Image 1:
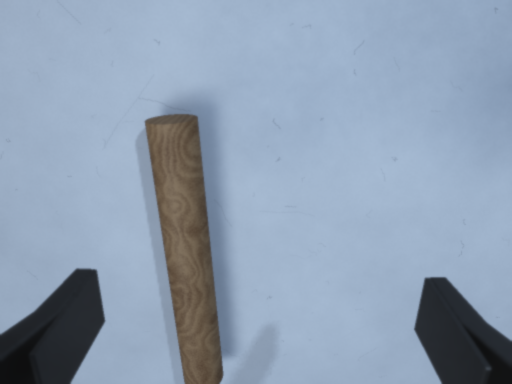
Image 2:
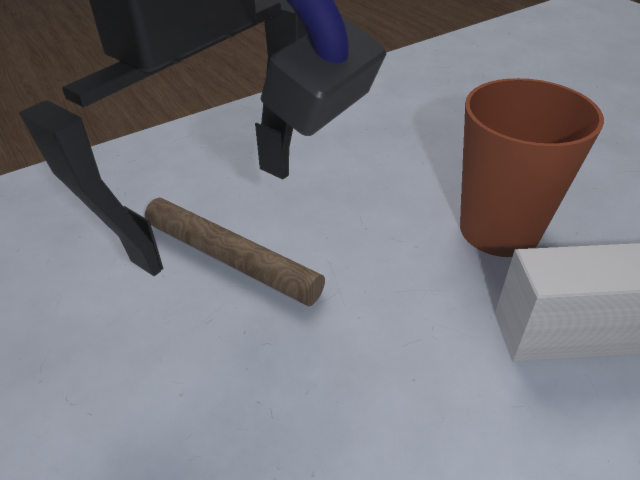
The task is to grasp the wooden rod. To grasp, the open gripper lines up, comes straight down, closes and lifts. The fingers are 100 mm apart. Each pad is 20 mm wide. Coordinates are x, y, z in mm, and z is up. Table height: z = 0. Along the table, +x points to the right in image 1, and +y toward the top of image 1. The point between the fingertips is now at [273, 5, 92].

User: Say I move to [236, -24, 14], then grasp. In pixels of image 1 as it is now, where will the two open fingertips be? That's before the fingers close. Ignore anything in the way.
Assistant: [98, 248] and [285, 252]

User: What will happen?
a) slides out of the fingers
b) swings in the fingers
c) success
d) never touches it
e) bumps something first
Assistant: c

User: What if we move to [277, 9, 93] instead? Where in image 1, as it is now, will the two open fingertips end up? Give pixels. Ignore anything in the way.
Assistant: [112, 285] and [434, 293]

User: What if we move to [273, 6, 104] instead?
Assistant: [85, 314] and [434, 323]

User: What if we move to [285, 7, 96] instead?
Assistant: [133, 296] and [463, 304]

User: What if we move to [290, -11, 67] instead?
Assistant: [175, 288] and [432, 294]

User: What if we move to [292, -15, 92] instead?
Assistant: [165, 344] and [466, 352]
